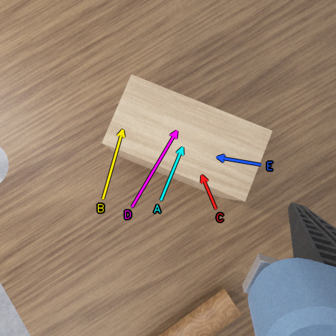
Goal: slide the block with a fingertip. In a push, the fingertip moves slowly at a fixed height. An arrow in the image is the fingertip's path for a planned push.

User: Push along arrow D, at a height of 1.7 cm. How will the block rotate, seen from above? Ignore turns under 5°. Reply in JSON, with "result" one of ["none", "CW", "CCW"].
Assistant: {"result": "CW"}

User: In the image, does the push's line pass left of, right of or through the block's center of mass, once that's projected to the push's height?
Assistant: Left of it

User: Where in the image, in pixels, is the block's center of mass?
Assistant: (183, 146)

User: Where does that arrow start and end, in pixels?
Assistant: From (132, 206) to (176, 131)
